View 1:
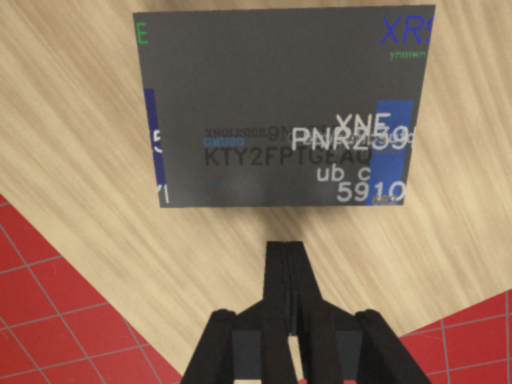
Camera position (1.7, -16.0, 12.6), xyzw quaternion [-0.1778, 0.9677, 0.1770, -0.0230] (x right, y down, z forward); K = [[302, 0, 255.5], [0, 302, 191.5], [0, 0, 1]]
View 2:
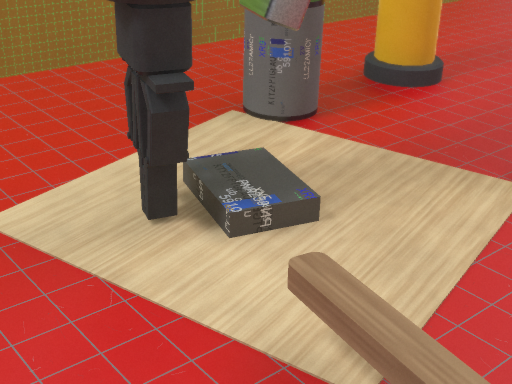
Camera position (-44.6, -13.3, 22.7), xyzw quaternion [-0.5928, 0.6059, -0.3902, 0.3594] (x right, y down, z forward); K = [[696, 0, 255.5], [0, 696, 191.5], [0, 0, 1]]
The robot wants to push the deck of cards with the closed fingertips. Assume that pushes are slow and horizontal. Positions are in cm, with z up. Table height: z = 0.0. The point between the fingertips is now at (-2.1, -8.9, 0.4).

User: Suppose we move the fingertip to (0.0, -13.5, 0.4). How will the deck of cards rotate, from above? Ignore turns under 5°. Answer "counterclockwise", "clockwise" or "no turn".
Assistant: no turn

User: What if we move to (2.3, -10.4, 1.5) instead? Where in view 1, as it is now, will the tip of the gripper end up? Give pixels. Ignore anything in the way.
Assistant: (198, 212)

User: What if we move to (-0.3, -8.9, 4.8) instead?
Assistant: (242, 317)

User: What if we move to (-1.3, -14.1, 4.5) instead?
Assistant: (337, 184)

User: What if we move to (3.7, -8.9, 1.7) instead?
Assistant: (155, 233)

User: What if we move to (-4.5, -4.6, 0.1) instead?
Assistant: (295, 334)

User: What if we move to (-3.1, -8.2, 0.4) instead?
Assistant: (296, 277)

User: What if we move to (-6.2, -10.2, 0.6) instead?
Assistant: (376, 266)
